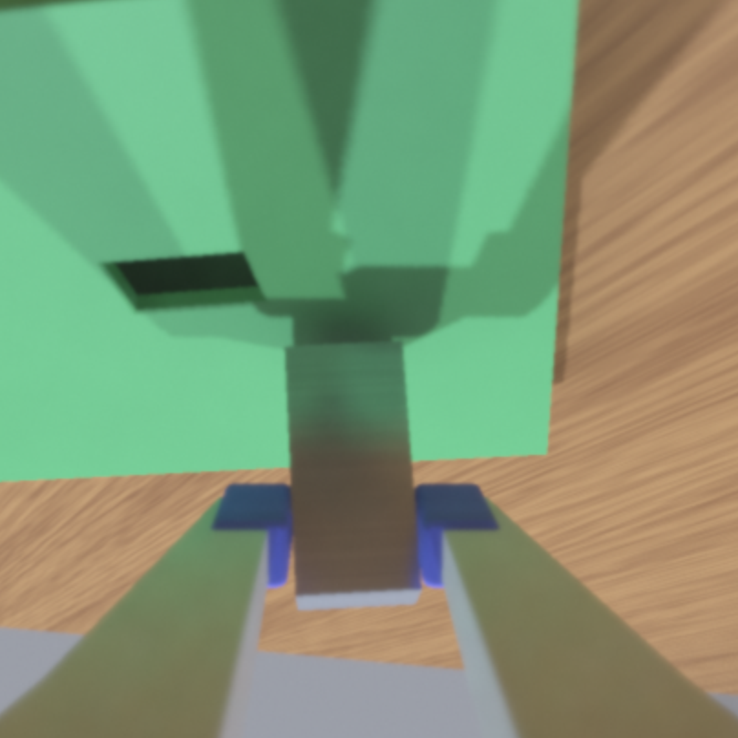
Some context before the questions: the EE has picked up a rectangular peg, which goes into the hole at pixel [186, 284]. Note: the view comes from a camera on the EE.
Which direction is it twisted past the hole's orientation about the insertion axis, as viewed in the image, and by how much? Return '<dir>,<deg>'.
clockwise,9
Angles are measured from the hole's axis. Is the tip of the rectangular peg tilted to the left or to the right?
The tip is tilted to the left.
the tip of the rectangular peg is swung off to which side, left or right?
left
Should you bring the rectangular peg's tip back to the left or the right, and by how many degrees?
The right, 3°
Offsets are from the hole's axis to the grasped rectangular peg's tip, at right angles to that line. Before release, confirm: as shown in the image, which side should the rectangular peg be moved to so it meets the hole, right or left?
Left
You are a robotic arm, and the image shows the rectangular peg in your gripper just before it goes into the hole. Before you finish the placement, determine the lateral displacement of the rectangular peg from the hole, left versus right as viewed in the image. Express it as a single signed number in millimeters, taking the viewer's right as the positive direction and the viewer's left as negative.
+19.4 mm
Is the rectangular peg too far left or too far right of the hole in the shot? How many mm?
Right, 19.4 mm
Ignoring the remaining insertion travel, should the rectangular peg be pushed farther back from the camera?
No.
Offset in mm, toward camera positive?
-12.0 mm
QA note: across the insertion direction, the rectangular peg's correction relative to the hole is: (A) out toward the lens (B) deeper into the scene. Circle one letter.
A
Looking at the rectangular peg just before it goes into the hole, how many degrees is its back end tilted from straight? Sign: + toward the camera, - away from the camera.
-3°
